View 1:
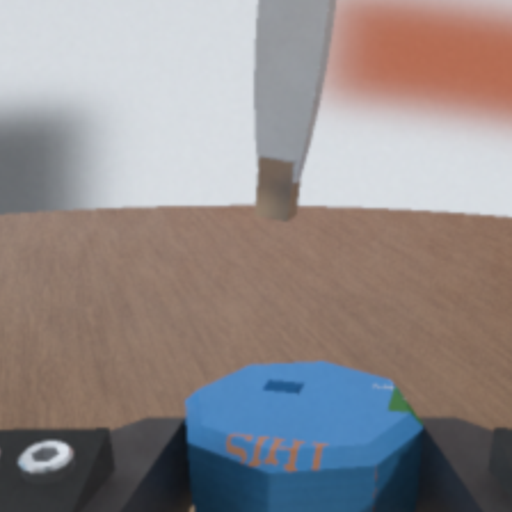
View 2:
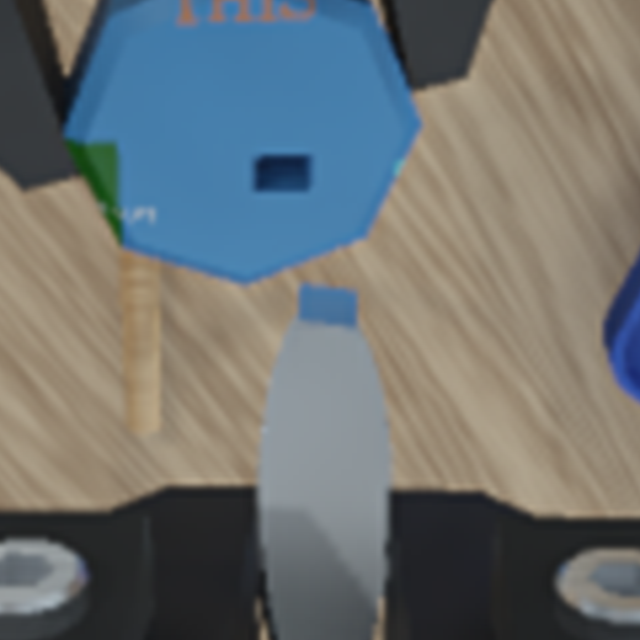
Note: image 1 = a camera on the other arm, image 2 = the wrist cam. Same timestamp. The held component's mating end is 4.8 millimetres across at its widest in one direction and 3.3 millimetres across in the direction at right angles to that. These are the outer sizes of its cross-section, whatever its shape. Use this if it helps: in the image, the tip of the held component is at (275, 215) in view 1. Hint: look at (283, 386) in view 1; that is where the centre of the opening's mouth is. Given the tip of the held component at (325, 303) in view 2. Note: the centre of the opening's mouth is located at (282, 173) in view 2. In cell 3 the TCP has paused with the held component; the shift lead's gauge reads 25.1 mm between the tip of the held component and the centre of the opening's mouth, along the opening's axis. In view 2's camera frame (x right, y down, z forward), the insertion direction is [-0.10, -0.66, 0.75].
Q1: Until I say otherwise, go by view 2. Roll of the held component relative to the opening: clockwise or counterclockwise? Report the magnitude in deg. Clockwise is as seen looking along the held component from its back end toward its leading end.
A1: Hard to tell from this view: somewhere between 28 degrees clockwise and 1 degree counterclockwise. A closer look or another angle would help.
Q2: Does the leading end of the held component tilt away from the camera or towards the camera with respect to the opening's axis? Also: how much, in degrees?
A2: away, 9 degrees
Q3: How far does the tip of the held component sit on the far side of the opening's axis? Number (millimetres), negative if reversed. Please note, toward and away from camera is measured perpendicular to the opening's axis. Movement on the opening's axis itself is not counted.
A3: 0.6
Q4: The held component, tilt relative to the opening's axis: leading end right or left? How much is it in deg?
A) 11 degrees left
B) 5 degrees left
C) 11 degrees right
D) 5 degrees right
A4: D
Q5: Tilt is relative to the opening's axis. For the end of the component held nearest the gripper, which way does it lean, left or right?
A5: left
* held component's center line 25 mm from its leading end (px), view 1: (293, 33)
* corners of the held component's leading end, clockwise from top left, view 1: (254, 215), (264, 209), (296, 215), (287, 222)
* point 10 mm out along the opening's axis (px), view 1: (283, 321)
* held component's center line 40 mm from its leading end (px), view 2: (322, 542)
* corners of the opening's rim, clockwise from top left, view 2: (254, 156), (311, 154), (310, 191), (254, 193)
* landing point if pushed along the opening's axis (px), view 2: (295, 176)
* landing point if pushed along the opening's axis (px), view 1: (275, 384)
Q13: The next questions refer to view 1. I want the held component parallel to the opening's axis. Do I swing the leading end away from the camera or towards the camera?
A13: towards
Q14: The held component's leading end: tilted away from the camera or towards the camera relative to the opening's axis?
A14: away
